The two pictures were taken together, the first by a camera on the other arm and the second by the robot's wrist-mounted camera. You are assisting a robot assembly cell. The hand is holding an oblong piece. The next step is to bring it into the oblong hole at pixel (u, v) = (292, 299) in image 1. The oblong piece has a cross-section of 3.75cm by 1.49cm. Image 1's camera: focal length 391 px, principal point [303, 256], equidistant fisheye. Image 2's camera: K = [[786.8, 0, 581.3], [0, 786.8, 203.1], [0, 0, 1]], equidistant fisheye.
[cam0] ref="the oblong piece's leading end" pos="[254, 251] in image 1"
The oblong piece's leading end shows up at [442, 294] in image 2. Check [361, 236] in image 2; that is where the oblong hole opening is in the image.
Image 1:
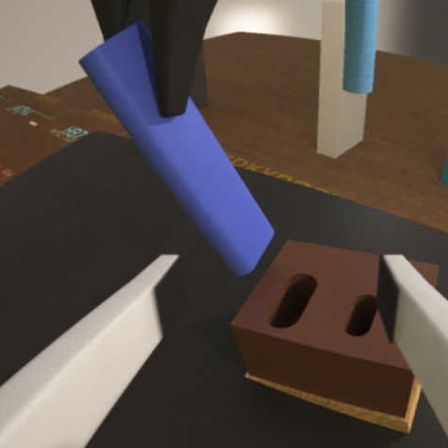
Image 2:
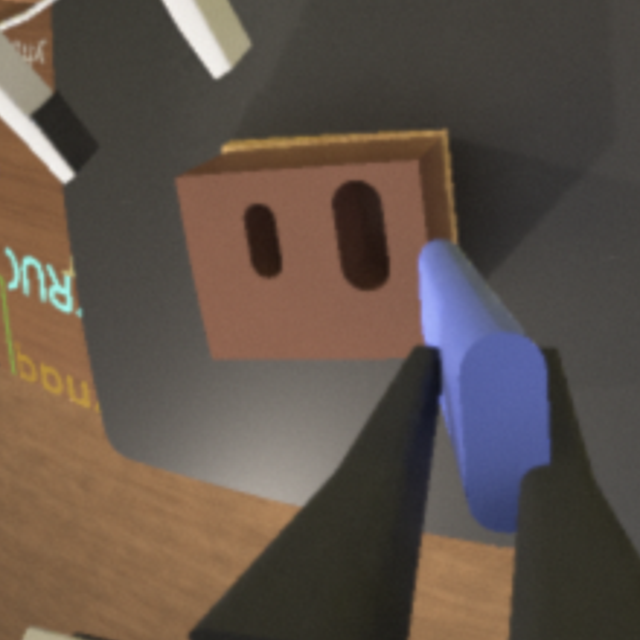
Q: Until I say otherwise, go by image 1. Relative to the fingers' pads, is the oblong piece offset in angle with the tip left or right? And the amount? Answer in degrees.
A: right, 14 deg

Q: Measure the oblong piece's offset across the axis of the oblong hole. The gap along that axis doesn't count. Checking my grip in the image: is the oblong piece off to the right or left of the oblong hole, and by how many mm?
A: Left, 15 mm

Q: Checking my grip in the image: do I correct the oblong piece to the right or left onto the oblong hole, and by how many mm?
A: Right, 15 mm

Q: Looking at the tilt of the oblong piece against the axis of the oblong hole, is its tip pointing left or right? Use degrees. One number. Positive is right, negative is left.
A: 18

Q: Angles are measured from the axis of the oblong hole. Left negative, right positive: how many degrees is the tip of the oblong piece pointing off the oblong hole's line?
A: 18°

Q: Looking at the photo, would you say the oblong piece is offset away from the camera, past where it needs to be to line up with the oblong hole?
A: Yes

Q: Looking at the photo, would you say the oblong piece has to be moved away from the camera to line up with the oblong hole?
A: No

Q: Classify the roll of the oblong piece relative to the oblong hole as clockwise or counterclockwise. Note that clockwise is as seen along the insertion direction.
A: clockwise

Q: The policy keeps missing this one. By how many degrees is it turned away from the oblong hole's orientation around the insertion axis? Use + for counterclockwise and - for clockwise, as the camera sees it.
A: -3°

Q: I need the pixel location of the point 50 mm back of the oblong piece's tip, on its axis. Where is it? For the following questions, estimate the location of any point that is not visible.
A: [206, 183]

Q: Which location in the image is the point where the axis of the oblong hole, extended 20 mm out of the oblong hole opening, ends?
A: [287, 270]

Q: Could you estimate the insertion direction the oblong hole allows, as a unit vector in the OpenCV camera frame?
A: [0.11, 0.77, 0.63]

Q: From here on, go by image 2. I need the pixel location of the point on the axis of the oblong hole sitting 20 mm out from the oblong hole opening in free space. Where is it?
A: [345, 255]

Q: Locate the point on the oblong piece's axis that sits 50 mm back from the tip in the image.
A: [457, 327]

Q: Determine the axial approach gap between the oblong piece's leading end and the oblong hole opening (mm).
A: 13 mm

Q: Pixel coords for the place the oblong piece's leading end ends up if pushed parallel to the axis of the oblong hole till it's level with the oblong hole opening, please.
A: [448, 281]

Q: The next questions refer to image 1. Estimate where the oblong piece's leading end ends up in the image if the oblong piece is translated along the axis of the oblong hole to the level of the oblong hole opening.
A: [258, 268]

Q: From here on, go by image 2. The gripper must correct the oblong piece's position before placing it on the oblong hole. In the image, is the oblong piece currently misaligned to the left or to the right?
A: To the right

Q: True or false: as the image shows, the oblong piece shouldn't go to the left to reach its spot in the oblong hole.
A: False
